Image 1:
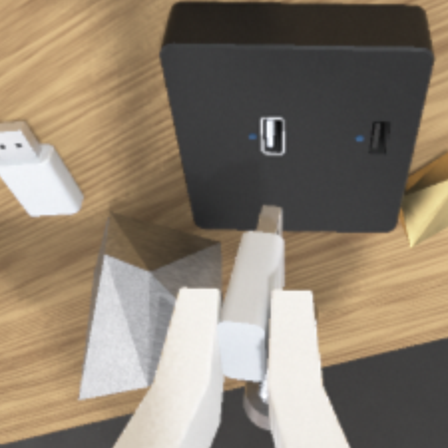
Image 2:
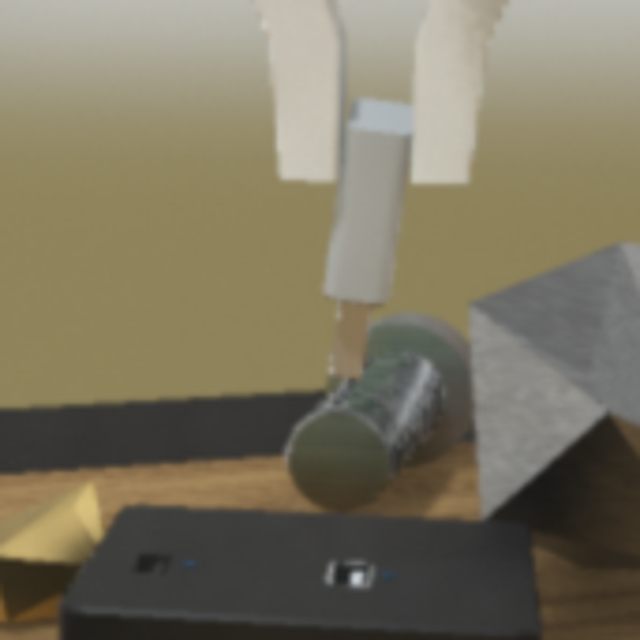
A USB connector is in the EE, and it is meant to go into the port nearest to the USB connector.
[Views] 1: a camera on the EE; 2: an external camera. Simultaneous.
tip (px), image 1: (272, 224)
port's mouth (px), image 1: (272, 136)
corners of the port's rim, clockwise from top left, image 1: (262, 118), (282, 119), (282, 152), (263, 152)
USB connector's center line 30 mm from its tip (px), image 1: (248, 325)
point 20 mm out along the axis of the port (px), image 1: (269, 193)
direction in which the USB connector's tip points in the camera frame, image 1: [0.13, -0.67, 0.73]
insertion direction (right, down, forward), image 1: [0.02, -0.80, 0.61]
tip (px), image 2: (347, 365)
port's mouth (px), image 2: (350, 574)
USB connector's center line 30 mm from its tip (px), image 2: (375, 163)
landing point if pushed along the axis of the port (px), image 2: (341, 575)
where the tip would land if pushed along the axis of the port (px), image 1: (277, 132)
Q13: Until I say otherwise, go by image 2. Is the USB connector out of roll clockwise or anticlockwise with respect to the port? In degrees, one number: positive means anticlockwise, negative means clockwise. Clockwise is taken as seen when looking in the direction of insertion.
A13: 0
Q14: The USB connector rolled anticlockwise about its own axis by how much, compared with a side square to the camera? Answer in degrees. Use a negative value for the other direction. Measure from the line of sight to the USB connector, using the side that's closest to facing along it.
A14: -1
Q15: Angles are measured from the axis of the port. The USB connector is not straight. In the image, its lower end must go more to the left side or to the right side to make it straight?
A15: right
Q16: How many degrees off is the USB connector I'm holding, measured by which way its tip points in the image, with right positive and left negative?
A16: -6°
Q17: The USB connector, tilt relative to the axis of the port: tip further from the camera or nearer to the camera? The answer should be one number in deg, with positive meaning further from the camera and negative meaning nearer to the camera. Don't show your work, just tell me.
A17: 10
